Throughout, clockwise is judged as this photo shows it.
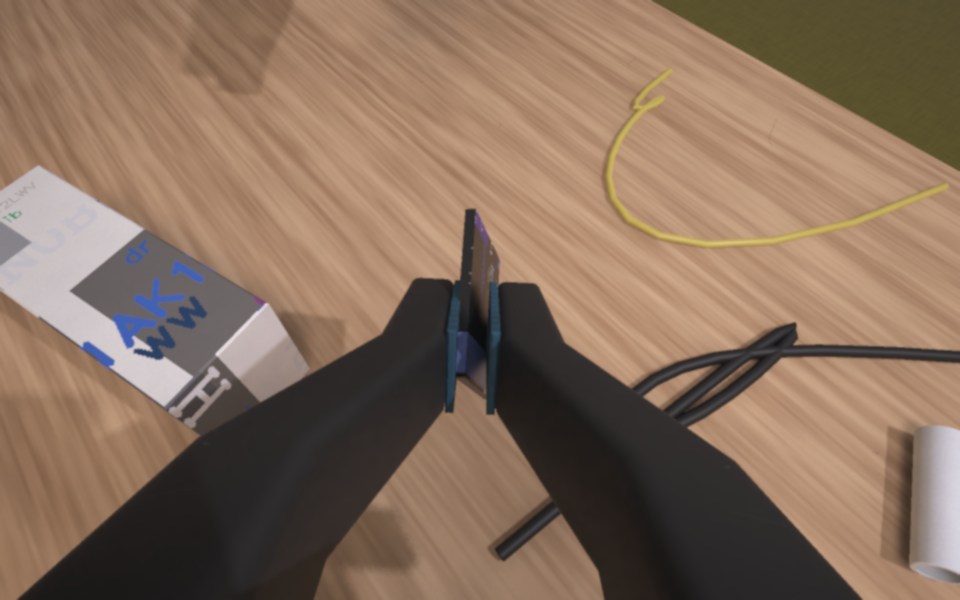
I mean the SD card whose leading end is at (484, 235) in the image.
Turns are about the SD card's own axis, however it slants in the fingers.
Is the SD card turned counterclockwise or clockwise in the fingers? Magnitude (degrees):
Counterclockwise, 14°
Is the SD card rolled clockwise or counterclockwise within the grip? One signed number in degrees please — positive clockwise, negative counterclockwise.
-14
